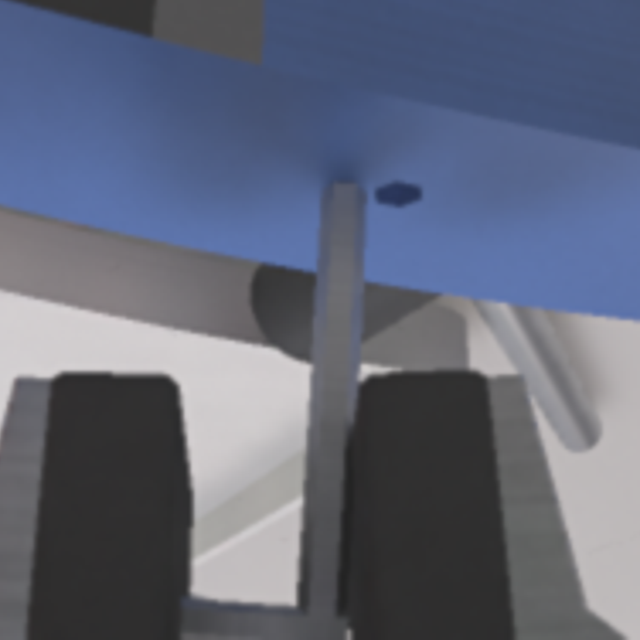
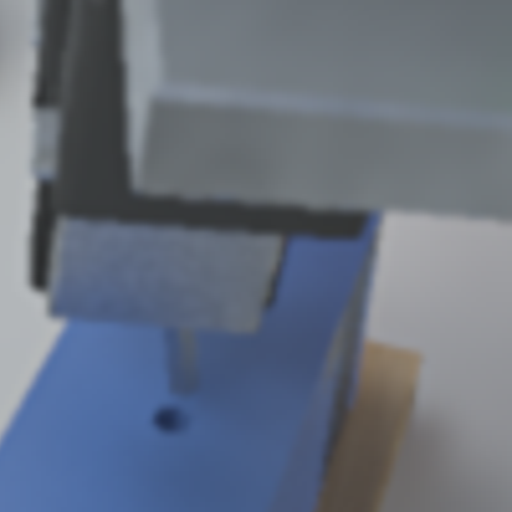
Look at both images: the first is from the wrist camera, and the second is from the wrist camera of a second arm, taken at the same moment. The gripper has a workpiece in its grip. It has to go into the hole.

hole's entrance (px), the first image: [398, 194]
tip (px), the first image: [344, 188]
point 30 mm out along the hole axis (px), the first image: [409, 614]
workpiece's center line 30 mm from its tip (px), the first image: [320, 622]
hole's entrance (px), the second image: [171, 419]
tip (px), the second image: [184, 387]
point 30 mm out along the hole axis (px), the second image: [192, 146]
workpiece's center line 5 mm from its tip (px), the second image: [180, 345]
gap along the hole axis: 0.3 mm
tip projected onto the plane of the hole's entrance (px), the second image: [184, 390]
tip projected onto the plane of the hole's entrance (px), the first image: [344, 184]
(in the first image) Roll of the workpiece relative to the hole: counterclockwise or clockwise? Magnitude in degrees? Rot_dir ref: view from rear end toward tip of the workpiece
Hard to tell from this view: somewhere between 3 degrees clockwise and 31 degrees counterclockwise. A closer look or another angle would help.
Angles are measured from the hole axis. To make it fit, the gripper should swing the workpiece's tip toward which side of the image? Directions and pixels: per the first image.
Left
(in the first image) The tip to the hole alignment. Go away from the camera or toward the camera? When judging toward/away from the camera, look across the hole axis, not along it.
away
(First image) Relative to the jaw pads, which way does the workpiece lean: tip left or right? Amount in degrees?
right, 4 degrees
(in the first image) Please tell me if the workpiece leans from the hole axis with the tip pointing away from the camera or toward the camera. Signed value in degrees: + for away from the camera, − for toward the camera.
-7
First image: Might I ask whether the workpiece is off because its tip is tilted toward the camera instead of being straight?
Yes
